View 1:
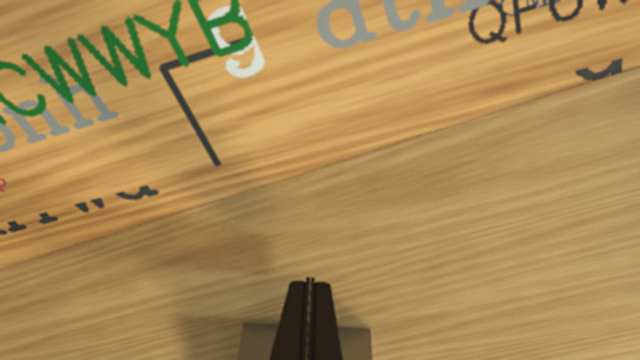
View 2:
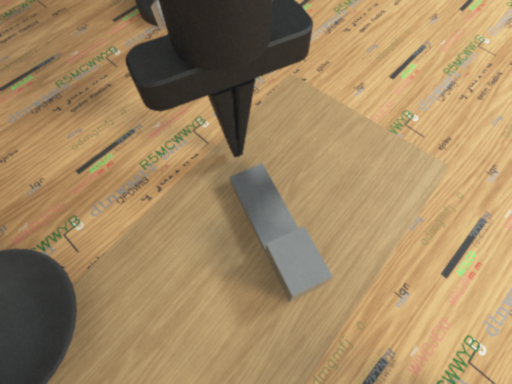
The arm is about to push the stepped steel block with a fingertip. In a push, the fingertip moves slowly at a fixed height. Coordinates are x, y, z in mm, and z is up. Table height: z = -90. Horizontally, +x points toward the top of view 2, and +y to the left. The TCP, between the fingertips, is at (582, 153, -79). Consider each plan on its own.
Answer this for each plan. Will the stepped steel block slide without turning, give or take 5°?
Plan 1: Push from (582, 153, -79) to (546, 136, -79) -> Yes.
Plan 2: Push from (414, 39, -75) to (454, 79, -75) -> Yes.
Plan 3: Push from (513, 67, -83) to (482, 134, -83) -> No.
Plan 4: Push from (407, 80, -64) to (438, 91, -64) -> Yes.
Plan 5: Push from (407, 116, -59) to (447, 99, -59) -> No.
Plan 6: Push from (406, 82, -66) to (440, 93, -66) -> Yes.
